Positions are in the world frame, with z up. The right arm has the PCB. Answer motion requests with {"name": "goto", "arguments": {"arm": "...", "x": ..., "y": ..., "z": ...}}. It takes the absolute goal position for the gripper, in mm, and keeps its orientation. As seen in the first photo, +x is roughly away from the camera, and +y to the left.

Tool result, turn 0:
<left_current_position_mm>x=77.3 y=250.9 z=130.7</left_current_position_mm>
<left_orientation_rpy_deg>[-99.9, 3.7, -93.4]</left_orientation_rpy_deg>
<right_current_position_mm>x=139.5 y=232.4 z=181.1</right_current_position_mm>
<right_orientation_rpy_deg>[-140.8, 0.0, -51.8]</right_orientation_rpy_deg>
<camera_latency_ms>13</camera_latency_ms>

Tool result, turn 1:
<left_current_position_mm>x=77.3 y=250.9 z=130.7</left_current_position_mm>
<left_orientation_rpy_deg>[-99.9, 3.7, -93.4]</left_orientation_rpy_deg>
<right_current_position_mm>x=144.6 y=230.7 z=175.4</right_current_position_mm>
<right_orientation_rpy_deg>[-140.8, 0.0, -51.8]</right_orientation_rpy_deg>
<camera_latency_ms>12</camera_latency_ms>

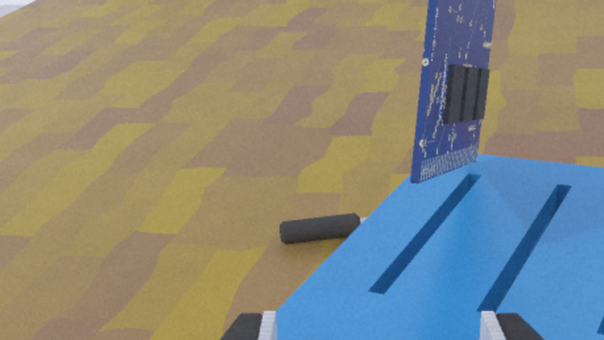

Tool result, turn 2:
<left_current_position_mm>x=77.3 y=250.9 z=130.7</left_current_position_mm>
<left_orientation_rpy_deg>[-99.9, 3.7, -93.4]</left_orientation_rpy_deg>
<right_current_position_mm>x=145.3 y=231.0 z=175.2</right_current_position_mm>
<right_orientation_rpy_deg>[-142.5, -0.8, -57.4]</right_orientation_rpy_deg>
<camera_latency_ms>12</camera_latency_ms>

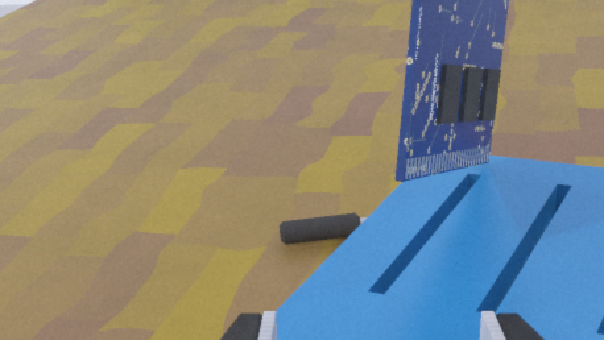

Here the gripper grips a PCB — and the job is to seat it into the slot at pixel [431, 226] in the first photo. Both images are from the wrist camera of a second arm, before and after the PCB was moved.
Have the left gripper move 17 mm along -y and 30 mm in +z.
{"name": "goto", "arguments": {"arm": "left", "x": 77.3, "y": 233.9, "z": 160.7}}
